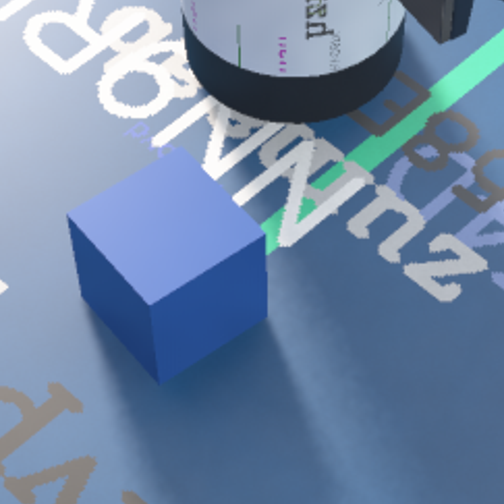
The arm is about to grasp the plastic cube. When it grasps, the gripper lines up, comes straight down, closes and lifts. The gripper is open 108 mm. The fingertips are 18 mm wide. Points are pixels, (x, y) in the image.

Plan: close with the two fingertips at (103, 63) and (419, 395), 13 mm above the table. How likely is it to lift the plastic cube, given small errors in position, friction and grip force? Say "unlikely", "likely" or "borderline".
borderline
